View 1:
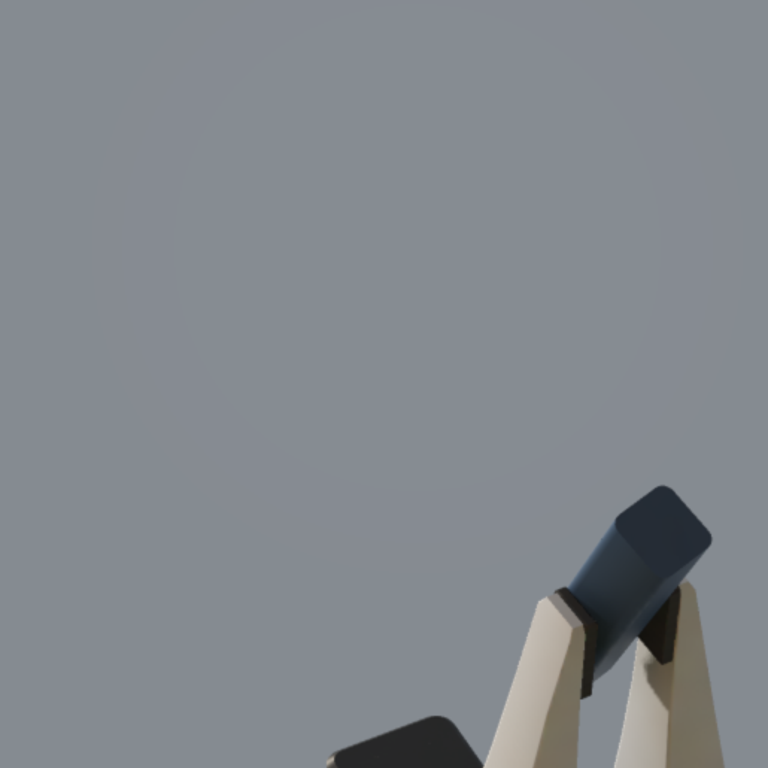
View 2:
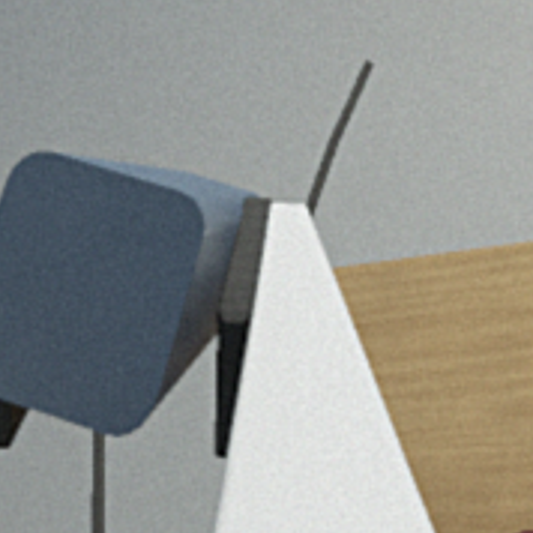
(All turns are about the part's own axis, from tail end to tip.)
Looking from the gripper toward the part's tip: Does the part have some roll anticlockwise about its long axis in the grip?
no
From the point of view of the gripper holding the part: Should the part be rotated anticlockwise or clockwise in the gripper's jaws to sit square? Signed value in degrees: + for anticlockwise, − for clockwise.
14
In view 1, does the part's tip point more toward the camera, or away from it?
toward
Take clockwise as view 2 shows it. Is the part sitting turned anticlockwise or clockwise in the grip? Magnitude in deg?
14° clockwise
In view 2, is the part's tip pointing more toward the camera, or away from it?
away
